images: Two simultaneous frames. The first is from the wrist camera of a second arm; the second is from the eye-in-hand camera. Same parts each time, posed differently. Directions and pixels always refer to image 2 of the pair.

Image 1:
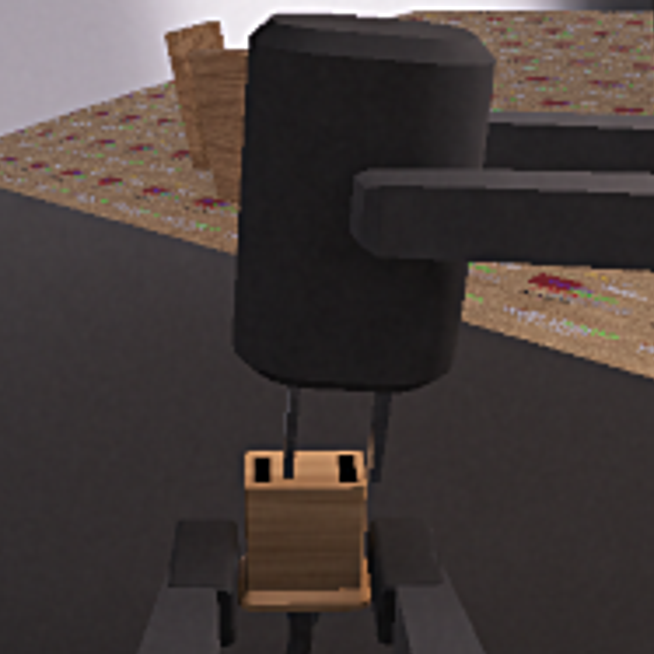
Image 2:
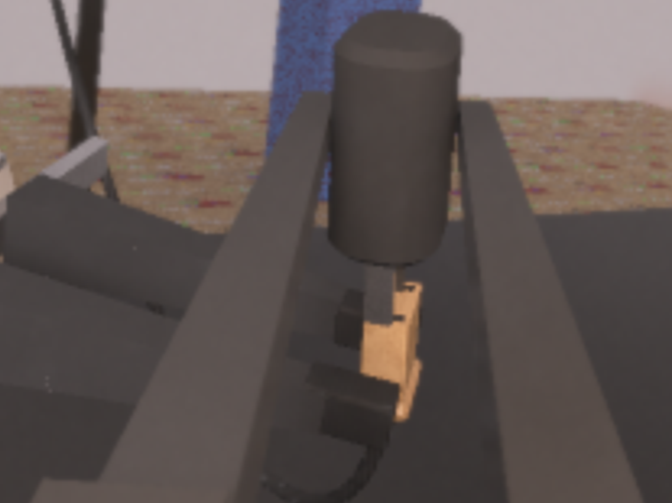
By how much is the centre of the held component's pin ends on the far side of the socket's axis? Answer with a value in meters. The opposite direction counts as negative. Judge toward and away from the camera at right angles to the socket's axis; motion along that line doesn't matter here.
-0.0035
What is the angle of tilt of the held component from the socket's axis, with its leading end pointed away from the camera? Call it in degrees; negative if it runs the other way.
+4
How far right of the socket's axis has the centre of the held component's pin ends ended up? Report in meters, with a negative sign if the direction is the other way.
-0.0020
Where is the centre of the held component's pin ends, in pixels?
(384, 306)
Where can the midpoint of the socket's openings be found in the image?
(393, 301)

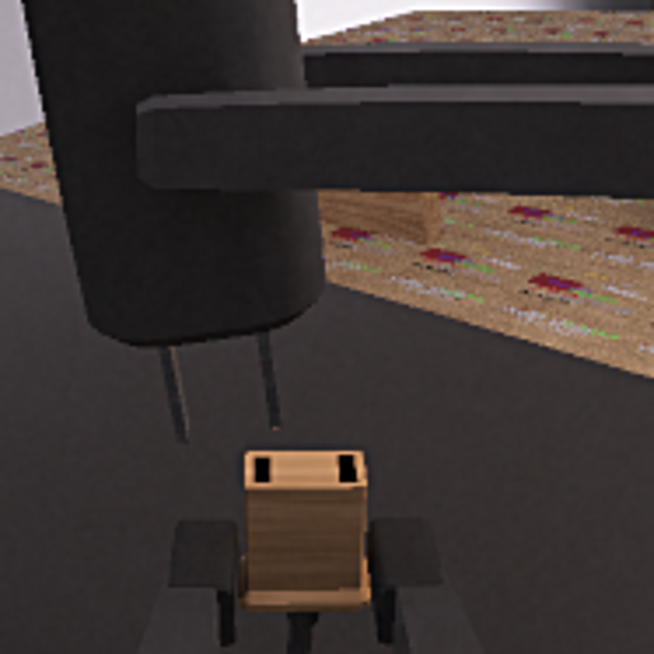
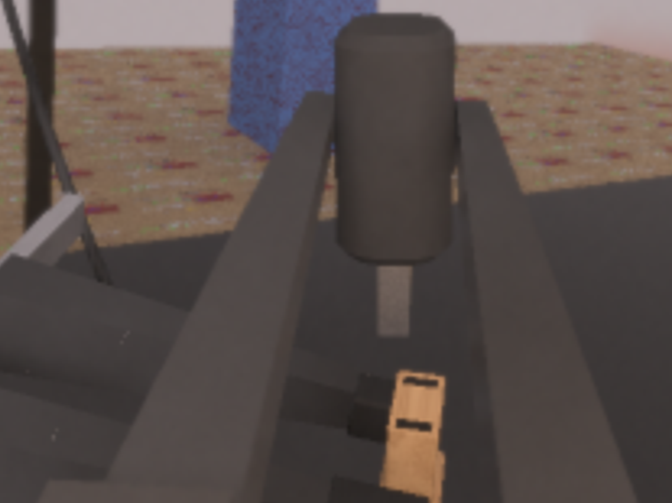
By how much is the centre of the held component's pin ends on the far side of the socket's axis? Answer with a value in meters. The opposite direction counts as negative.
+0.0112
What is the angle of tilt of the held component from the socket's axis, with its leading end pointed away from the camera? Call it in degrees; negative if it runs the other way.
-7
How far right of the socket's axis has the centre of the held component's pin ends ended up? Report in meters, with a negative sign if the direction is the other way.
-0.0059
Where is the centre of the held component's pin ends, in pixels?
(395, 319)
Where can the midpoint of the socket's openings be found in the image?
(417, 402)

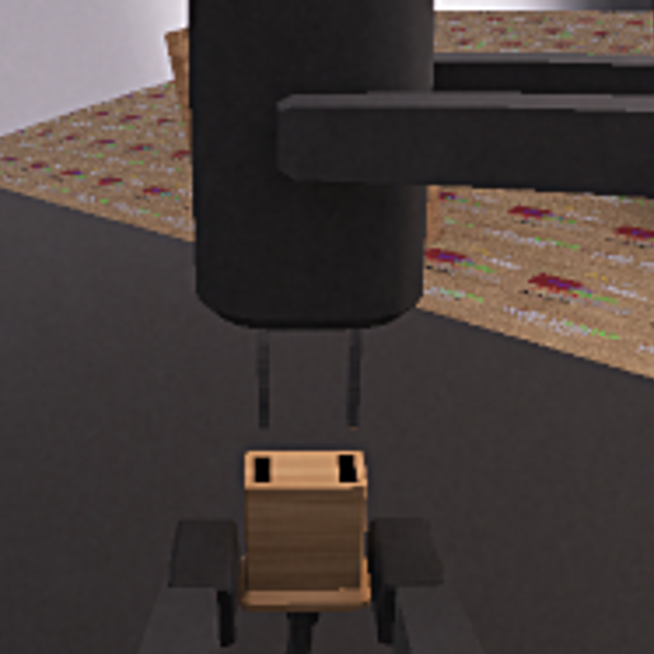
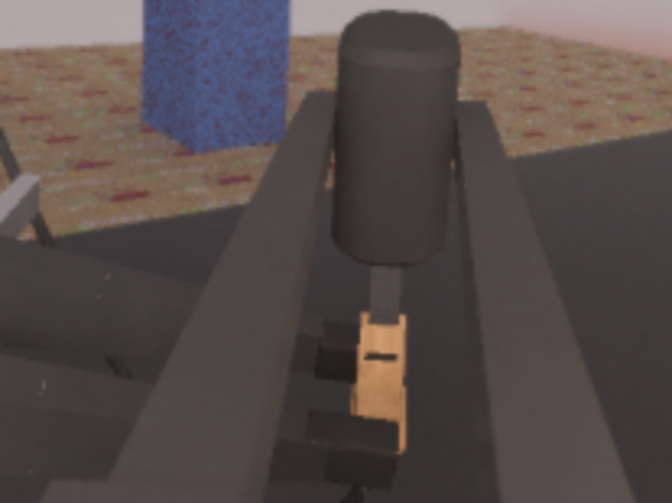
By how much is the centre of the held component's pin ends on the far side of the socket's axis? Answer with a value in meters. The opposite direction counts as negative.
-0.0004
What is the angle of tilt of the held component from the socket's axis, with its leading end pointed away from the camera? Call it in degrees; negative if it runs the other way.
0
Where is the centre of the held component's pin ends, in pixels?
(384, 306)
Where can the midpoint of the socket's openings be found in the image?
(382, 338)
